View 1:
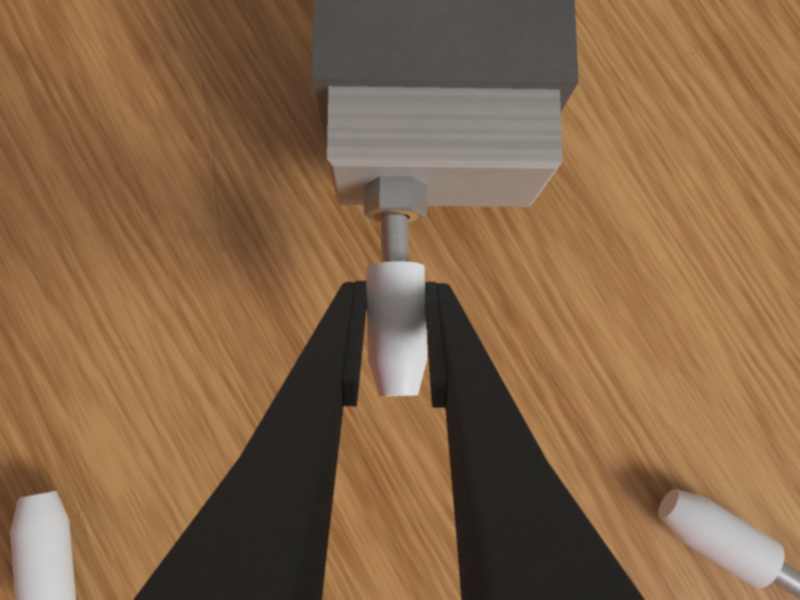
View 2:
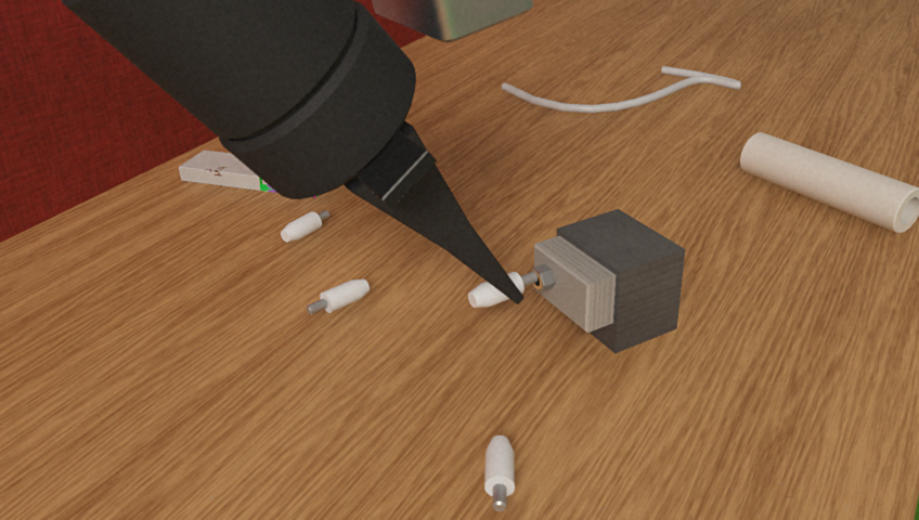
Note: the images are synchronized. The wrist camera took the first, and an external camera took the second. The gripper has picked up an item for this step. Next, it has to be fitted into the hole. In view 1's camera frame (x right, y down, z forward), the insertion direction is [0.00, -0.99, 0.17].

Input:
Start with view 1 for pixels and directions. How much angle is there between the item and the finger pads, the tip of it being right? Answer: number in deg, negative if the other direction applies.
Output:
-2
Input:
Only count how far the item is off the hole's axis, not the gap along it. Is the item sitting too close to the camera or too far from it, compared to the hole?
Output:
Too close
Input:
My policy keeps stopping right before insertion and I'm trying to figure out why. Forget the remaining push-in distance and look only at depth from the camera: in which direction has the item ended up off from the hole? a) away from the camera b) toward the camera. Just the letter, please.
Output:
b
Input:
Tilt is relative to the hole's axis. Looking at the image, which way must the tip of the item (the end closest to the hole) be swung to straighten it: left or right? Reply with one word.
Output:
right
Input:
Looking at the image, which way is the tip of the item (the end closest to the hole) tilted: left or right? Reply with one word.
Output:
left
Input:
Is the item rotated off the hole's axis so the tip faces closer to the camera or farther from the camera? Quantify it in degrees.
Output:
closer, 1°
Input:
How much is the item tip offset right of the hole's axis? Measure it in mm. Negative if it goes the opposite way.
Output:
-0.3
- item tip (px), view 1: [393, 214]
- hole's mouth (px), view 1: [395, 216]
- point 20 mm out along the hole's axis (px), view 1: [395, 312]
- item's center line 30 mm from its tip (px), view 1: [397, 362]
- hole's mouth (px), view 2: [536, 280]
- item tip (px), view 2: [535, 276]
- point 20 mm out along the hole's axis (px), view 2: [501, 292]
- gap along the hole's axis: 0.2 mm
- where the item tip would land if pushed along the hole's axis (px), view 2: [536, 276]
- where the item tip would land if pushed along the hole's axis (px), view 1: [393, 213]
